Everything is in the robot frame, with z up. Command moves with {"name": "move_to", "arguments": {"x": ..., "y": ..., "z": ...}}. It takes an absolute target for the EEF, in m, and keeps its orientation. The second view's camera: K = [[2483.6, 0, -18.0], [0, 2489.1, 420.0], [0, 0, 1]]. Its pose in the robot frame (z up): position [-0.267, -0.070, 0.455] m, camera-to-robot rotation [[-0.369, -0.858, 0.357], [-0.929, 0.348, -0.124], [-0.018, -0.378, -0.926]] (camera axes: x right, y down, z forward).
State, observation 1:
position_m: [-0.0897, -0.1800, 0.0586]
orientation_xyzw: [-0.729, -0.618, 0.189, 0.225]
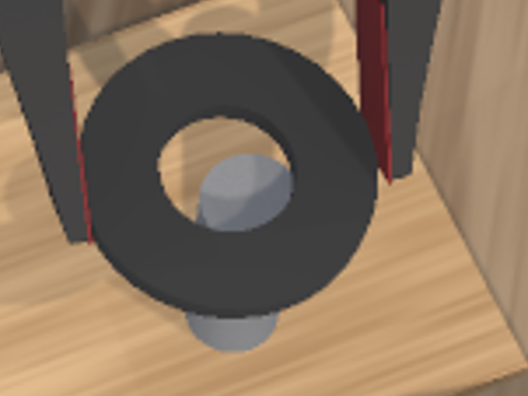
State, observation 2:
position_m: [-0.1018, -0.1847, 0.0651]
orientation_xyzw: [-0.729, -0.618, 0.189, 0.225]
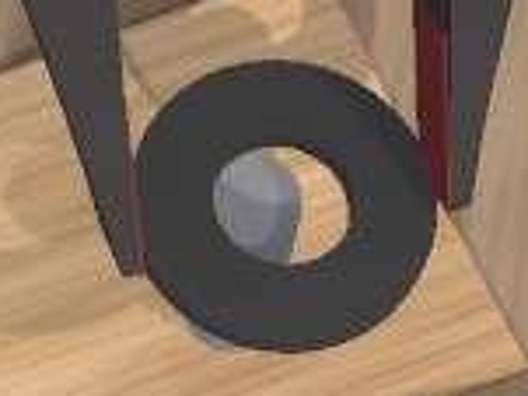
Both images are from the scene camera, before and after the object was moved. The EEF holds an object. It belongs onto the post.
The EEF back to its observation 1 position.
{"name": "move_to", "arguments": {"x": -0.0897, "y": -0.1800, "z": 0.0586}}
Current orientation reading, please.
[-0.729, -0.618, 0.189, 0.225]
